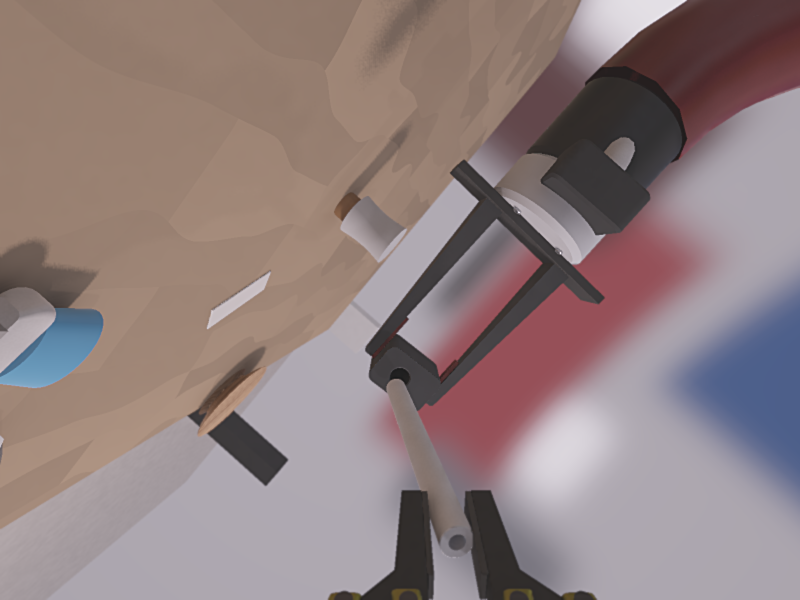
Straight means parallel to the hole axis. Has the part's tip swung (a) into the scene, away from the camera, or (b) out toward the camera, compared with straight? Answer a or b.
a
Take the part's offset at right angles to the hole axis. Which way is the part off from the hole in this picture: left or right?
left
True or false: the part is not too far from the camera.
False
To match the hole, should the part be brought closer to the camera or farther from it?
Closer
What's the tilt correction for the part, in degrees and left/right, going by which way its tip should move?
9° right
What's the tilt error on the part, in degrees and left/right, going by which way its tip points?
9° left
